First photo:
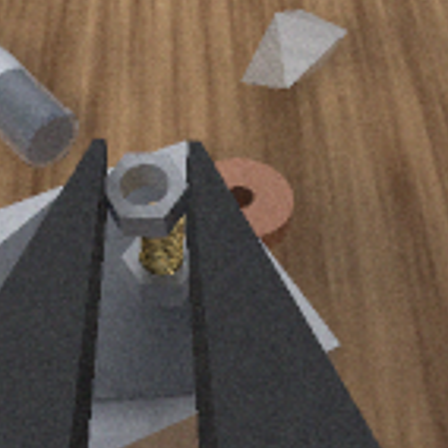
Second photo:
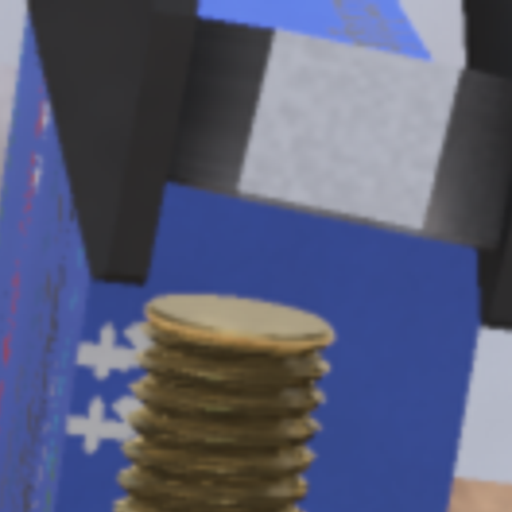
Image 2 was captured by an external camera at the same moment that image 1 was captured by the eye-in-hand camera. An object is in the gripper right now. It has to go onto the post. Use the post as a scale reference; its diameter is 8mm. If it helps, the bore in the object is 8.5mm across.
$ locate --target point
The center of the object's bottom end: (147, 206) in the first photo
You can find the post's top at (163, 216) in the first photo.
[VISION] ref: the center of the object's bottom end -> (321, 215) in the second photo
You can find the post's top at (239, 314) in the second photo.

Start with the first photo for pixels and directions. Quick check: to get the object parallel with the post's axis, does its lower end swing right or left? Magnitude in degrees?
left, 5°

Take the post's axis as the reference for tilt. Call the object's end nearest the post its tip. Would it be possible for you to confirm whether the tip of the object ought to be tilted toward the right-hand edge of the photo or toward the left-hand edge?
It ought to be tilted toward the left-hand edge.

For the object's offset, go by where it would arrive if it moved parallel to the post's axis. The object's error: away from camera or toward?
Toward the camera.

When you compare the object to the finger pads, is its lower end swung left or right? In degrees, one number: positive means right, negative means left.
5

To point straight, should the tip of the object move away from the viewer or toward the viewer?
toward

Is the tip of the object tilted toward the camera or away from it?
away

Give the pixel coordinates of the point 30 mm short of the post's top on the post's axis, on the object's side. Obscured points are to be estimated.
(166, 90)

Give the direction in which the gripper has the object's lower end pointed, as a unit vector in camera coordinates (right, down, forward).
[0.07, 0.56, 0.82]

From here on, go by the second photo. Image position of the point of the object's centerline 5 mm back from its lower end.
(350, 94)

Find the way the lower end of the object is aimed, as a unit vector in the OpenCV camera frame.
[-0.20, 0.96, 0.17]

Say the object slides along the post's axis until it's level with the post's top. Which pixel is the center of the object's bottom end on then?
(304, 315)

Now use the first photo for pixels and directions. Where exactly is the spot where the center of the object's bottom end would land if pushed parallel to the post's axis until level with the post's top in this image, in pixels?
(147, 222)
